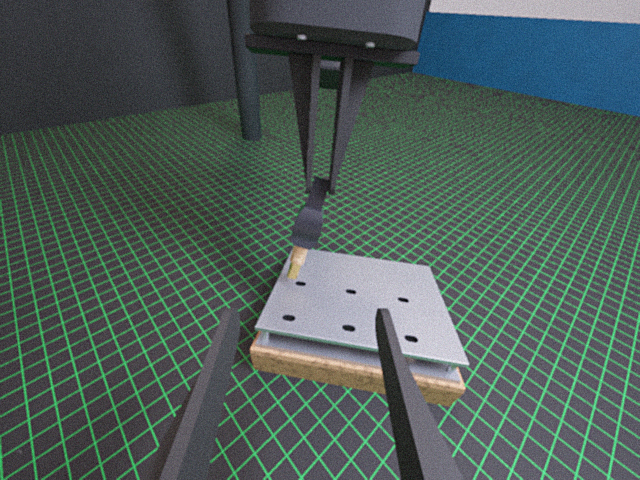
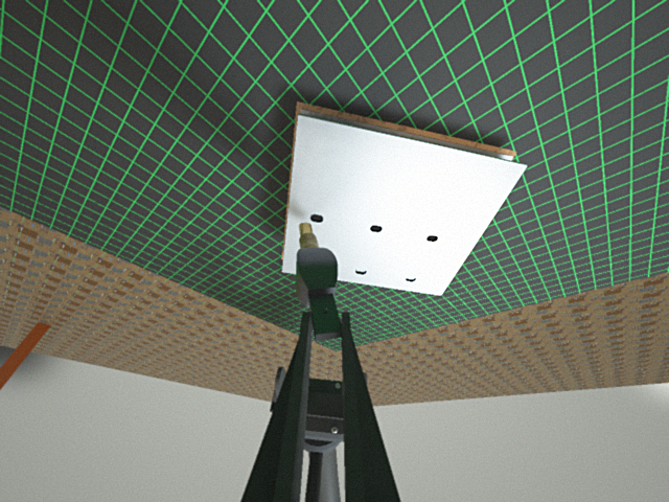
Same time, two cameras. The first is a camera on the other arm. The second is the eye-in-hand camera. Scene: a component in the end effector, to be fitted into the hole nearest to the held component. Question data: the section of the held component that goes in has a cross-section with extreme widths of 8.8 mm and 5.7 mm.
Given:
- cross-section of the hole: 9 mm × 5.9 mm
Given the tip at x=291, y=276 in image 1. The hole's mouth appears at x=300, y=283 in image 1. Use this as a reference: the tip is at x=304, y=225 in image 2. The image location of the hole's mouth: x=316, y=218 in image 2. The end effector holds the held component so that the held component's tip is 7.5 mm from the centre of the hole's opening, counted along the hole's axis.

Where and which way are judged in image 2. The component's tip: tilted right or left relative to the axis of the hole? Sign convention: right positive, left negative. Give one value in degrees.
-12
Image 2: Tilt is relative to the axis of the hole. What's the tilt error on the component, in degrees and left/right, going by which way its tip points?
12° left
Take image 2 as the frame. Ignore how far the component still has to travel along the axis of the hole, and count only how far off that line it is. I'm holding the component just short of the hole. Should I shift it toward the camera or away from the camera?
I should shift it toward the camera.
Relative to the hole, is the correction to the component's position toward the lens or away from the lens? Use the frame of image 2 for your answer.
Toward the lens
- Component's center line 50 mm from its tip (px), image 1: x=308, y=223
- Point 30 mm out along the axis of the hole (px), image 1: x=302, y=252
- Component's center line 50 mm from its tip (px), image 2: x=316, y=278
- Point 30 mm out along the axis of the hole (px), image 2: x=314, y=244
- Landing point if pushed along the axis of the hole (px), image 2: x=305, y=220
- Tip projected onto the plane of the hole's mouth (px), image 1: x=291, y=284
